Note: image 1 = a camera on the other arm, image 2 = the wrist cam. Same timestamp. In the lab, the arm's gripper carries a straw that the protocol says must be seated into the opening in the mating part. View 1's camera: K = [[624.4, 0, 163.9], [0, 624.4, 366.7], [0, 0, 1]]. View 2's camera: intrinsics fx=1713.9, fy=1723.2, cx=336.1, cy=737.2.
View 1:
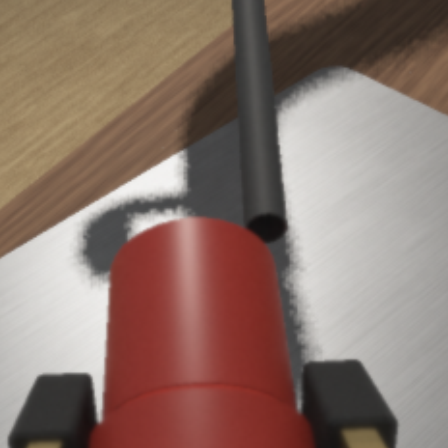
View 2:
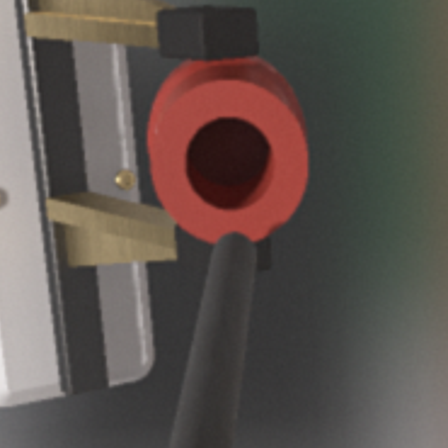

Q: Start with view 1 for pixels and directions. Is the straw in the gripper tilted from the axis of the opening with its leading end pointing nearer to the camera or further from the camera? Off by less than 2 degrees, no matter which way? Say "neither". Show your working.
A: Leading end at [265, 228]
50 mm back along its center line: [253, 66]
If it were straight, that would be at [243, 79]
The difference has a component of 11.5 px nearer to the camera
At about 4.15 px/mm, that's 11.5 / 4.15 = 2.8 mm
Its rear end leans asin(2.8 / 50) = 3° that way, so its leading end points further from the camera
Answer: Further
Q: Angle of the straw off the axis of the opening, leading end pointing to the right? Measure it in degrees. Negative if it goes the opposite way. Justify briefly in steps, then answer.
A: Leading end at [265, 228]
50 mm back along its center line: [253, 66]
If it were straight, that would be at [243, 79]
The difference has a component of 10.2 px to the right
At about 4.44 px/mm, that's 10.2 / 4.44 = 2.3 mm
Its rear end leans asin(2.3 / 50) = 3° that way, so its leading end points to the left
Answer: -3
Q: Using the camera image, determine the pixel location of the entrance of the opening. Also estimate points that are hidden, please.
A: [192, 281]
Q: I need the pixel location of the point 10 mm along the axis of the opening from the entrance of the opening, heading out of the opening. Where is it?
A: [190, 241]
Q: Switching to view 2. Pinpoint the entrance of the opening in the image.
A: [229, 164]
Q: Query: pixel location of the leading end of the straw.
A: [235, 254]
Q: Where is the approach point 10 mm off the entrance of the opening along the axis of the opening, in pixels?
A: [230, 172]
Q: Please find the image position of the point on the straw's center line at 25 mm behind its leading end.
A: [229, 288]
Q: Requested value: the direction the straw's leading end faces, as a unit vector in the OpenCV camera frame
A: [-0.01, -0.48, 0.88]
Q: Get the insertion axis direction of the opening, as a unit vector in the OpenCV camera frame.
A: [-0.07, -0.44, 0.90]
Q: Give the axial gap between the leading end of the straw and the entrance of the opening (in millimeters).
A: 11.9
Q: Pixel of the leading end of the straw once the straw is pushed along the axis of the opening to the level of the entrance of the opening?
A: [234, 242]
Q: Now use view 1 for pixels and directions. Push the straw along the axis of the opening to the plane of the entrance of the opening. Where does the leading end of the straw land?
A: [272, 275]
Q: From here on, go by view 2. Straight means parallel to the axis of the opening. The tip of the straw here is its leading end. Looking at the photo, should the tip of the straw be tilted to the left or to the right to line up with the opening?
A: To the left.
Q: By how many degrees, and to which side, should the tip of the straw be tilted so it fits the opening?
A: 3° to the left
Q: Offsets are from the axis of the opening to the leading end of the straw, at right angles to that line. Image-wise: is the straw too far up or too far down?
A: Too far down
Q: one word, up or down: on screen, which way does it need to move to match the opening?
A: up
